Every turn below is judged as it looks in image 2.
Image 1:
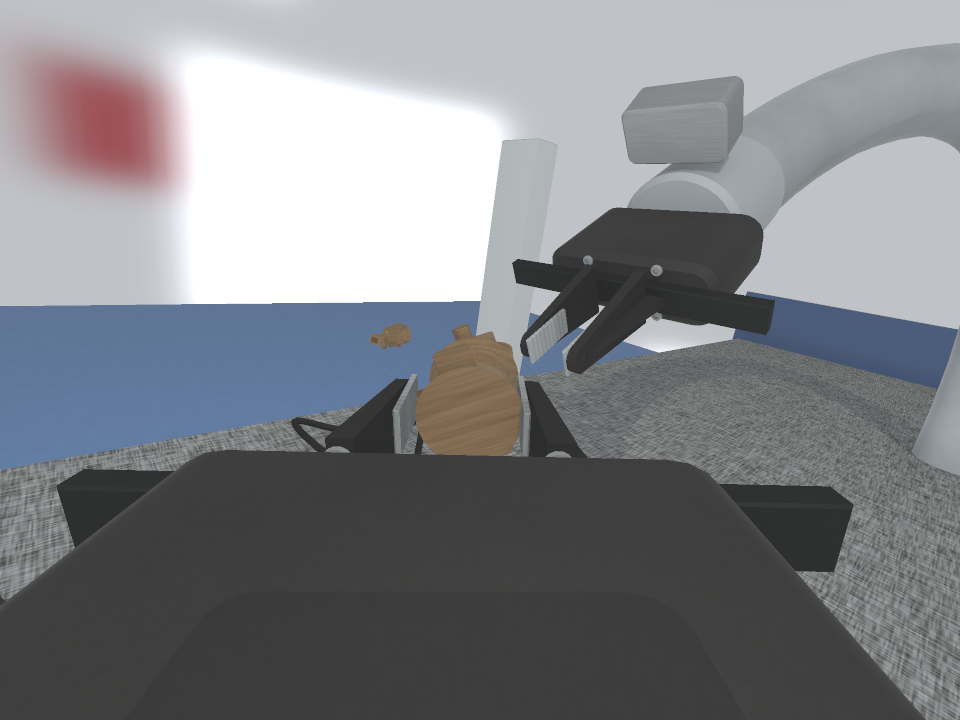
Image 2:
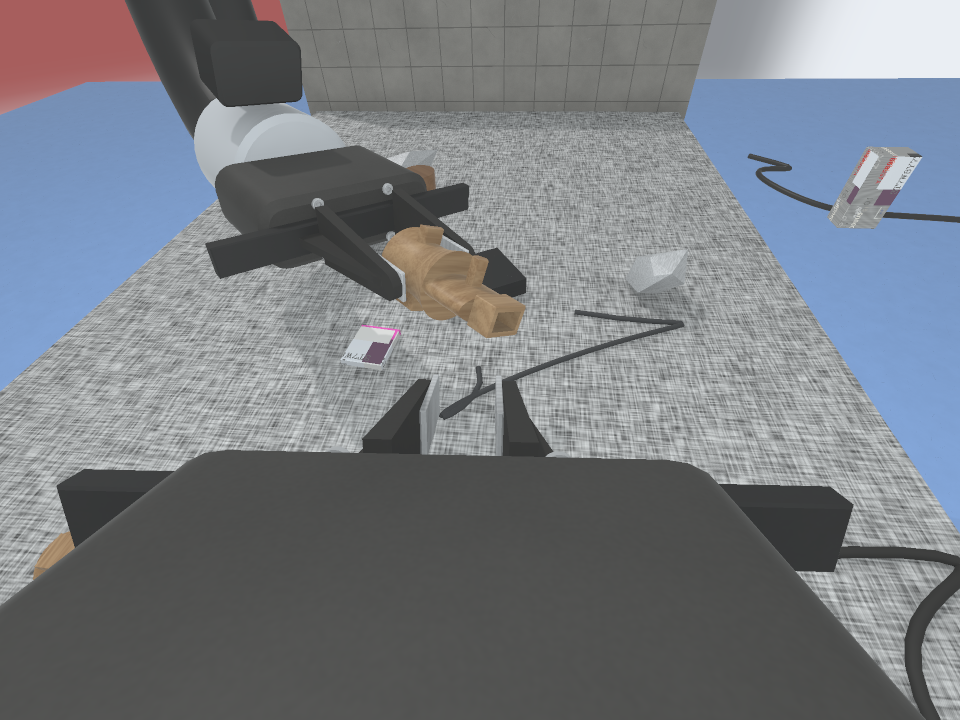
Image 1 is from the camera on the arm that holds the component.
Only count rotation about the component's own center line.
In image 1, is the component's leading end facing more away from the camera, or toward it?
away
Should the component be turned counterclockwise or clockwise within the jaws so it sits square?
counterclockwise
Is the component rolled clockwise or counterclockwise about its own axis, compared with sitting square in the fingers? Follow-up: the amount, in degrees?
19° clockwise
